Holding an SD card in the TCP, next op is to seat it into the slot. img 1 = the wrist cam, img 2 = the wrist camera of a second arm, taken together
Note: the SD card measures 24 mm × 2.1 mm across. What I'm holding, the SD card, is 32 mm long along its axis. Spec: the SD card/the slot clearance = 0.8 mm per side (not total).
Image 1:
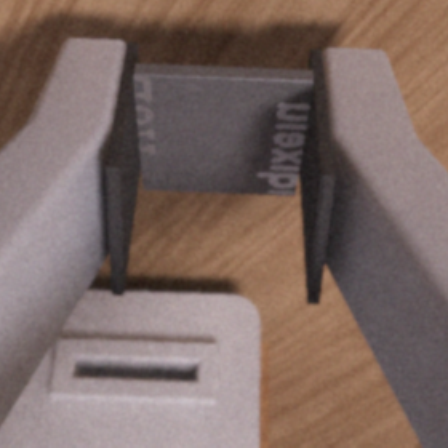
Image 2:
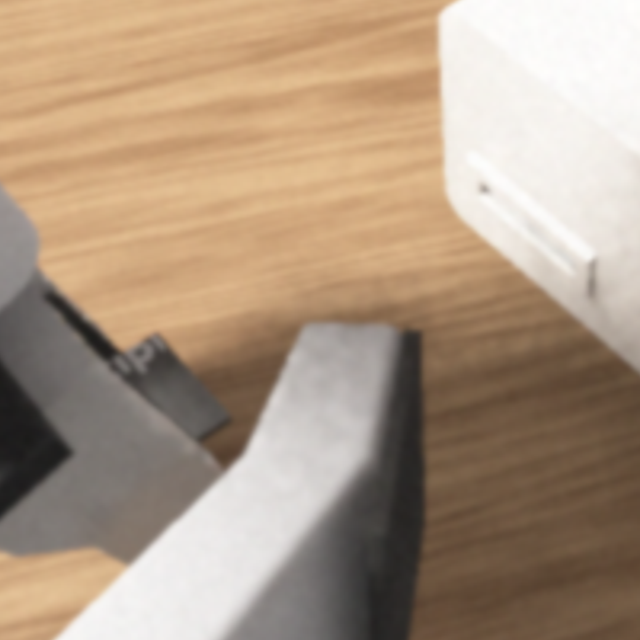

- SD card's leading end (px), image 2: x=194, y=376
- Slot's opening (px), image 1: x=134, y=368
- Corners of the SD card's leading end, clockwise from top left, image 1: x=144, y=178, x=294, y=185, x=295, y=196, x=143, y=190
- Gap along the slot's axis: 64.8 mm
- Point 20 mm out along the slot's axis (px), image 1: x=126, y=330
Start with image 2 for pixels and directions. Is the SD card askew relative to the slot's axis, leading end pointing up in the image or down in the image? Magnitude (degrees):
Down, 2°
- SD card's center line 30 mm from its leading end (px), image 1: x=223, y=80
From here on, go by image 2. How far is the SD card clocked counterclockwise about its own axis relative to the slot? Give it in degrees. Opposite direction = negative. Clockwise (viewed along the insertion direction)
0
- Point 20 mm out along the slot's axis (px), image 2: x=446, y=284
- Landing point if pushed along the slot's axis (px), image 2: x=462, y=193
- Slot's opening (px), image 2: x=525, y=227
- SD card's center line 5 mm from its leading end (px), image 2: x=171, y=390
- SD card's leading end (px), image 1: x=219, y=187
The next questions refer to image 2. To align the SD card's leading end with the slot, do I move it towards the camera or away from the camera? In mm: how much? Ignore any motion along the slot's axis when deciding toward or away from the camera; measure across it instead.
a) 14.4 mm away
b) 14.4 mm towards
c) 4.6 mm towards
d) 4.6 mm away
b
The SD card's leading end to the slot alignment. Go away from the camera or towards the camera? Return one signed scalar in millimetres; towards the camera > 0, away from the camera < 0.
14.4
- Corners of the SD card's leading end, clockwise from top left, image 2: x=157, y=331, x=231, y=415, x=232, y=422, x=159, y=338
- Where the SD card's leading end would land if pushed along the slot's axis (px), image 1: x=223, y=344
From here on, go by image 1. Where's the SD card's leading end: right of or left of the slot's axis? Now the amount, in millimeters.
Right, 18.9 mm
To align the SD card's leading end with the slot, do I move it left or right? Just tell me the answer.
Left
